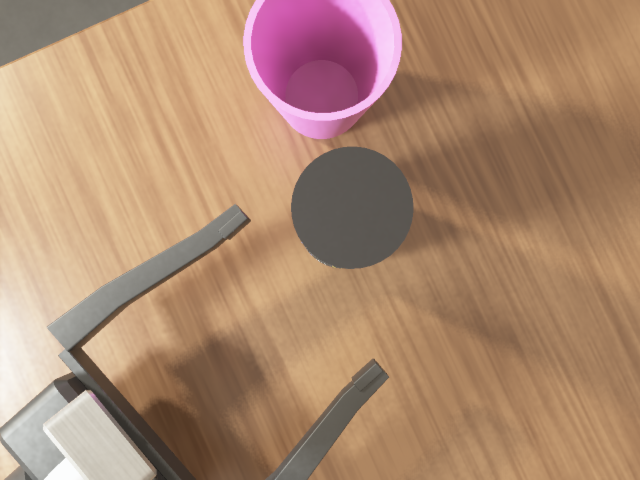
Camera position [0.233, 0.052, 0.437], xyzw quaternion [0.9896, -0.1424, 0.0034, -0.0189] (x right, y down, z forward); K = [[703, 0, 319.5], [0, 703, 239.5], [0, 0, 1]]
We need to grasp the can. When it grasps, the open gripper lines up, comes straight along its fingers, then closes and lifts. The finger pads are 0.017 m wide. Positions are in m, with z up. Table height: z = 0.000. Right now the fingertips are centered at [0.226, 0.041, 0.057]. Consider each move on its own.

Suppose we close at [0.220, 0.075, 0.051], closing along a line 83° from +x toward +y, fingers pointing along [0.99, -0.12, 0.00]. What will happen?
The fingers miss it, and close on air.

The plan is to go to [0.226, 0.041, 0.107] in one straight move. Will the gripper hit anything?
No.

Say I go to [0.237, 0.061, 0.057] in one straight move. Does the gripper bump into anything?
No

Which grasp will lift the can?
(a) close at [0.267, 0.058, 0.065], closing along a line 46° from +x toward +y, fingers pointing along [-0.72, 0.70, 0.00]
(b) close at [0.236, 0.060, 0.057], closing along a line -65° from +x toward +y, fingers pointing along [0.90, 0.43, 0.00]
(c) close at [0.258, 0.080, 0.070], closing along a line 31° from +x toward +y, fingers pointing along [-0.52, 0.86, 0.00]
(c)

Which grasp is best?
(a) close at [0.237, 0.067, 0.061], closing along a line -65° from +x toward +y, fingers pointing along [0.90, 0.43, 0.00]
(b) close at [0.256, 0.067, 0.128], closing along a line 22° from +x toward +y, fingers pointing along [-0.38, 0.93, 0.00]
(b)

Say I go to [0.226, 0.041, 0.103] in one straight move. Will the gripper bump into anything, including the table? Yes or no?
No

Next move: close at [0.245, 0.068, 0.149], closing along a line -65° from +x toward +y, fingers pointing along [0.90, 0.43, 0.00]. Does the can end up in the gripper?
No

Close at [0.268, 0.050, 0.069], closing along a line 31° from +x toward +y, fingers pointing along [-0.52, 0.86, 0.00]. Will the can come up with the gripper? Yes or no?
No

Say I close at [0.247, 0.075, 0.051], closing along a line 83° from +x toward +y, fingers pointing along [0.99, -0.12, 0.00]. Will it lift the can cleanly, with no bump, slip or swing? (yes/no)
no
